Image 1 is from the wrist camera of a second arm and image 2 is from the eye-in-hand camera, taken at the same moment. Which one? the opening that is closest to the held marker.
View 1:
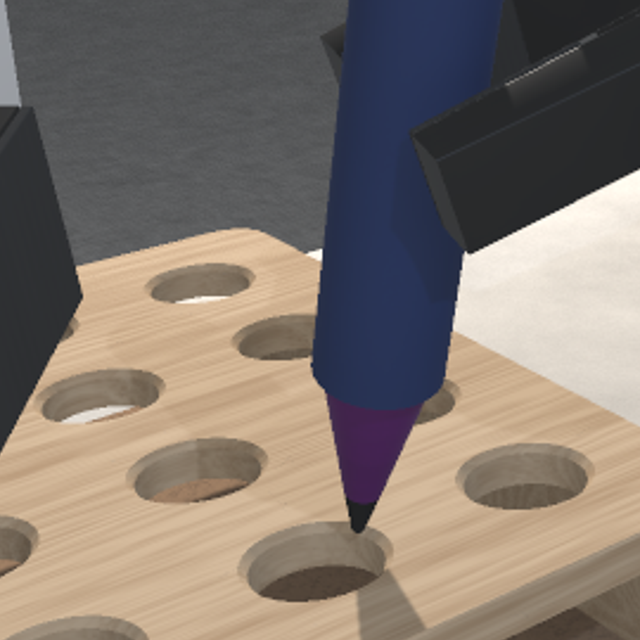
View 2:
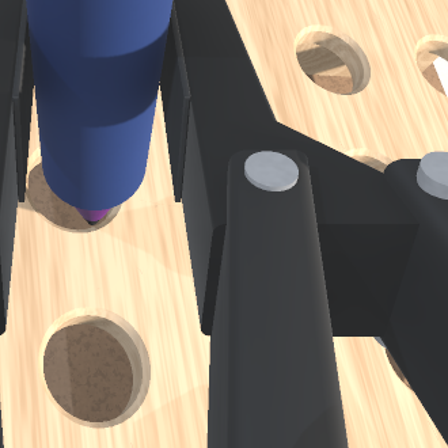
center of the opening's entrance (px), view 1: [316, 559]
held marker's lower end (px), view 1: [357, 529]
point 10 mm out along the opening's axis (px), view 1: [309, 492]
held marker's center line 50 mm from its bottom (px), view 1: [398, 217]
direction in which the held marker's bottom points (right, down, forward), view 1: [-0.21, 0.84, 0.50]
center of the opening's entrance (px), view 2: [74, 183]
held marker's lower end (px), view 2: [92, 221]
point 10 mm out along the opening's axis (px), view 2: [88, 160]
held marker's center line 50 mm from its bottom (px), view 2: [96, 91]
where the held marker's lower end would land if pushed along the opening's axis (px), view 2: [91, 222]
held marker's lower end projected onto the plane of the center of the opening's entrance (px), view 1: [358, 531]

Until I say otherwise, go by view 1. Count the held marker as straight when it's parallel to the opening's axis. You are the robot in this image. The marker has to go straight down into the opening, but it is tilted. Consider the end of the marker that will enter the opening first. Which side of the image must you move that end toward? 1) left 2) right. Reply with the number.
2

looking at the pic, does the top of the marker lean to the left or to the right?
right

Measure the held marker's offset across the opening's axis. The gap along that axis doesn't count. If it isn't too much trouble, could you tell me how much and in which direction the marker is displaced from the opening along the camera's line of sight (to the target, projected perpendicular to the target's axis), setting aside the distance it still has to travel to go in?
5.9 mm away from the camera

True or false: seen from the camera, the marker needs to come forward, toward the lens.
True

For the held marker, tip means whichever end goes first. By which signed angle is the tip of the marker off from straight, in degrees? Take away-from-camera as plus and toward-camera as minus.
+13°

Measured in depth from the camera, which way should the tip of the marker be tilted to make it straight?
Toward the camera

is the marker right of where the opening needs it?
yes

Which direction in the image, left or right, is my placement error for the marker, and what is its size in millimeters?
Right, 5.8 mm

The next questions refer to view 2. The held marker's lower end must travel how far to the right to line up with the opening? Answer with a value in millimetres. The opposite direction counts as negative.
-3.4

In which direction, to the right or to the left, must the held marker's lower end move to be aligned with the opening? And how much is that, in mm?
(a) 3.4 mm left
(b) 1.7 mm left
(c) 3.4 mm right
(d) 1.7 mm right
a
